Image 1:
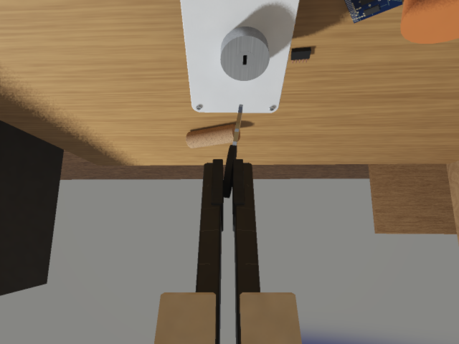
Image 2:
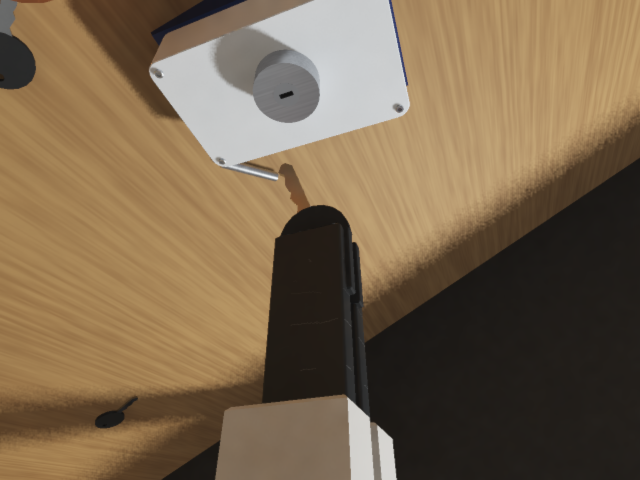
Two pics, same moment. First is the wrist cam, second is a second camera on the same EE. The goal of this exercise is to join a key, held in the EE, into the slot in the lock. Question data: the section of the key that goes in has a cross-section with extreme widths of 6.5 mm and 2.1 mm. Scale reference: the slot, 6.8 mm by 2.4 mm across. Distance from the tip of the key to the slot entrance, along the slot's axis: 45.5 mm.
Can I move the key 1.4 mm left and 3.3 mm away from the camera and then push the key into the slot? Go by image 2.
Not yet. That move goes the wrong way. Swing the key's rear end 20° left, pivoting on its tip. Move the key 1.4 mm left and 3.3 mm towards the camera. Then push it straight in.
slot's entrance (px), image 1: [244, 59]
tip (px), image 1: [241, 105]
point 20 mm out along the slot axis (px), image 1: [246, 78]
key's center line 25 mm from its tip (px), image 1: [234, 146]
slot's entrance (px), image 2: [286, 94]
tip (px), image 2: [284, 165]
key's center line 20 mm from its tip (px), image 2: [298, 200]
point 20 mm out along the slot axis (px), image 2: [284, 120]
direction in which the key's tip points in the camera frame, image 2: [-0.33, -0.78, 0.54]
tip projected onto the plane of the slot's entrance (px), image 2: [288, 101]
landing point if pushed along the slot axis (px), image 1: [239, 59]
